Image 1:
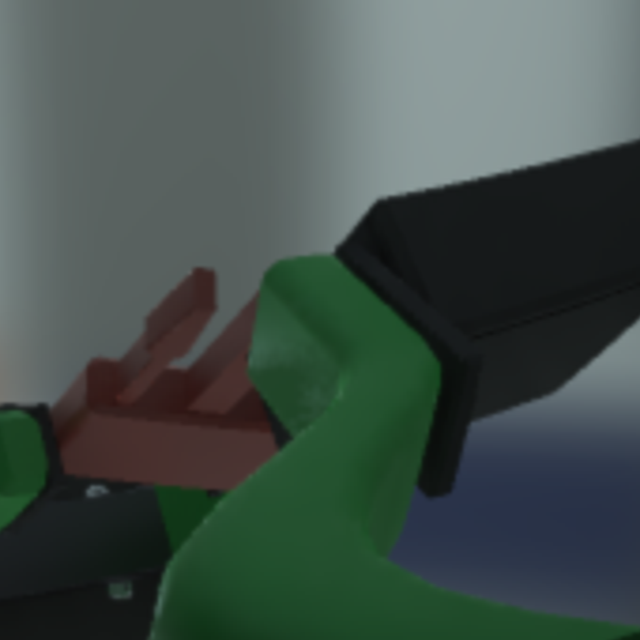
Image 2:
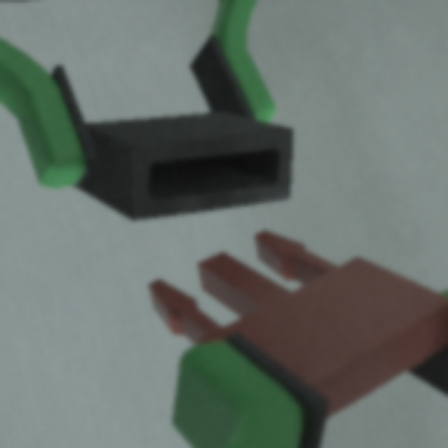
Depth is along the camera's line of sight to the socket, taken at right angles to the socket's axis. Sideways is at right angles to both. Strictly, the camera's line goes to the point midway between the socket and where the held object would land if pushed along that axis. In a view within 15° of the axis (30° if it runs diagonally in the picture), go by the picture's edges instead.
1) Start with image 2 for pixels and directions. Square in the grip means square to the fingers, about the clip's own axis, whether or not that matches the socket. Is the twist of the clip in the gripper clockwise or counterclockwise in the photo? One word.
counterclockwise
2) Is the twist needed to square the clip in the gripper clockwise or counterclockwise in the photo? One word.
clockwise
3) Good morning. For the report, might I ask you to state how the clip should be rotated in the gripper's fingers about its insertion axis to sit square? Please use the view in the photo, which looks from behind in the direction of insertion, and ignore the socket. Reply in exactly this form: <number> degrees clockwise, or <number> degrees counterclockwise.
17 degrees clockwise
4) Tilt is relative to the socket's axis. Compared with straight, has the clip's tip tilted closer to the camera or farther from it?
Farther from the camera.
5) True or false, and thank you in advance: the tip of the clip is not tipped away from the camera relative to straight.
False
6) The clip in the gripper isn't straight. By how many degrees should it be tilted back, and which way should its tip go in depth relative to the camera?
2°, tip toward the camera
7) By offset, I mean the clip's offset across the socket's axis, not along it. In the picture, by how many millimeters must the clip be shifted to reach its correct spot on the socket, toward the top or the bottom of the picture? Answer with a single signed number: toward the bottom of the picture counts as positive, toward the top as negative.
-16.4 mm
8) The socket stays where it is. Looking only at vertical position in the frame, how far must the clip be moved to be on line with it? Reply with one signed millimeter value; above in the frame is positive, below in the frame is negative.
+16.4 mm
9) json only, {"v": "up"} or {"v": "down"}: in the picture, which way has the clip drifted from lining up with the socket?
{"v": "down"}
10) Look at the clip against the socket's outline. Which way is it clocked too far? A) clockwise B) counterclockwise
B
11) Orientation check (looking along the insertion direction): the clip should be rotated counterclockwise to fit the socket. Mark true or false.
False
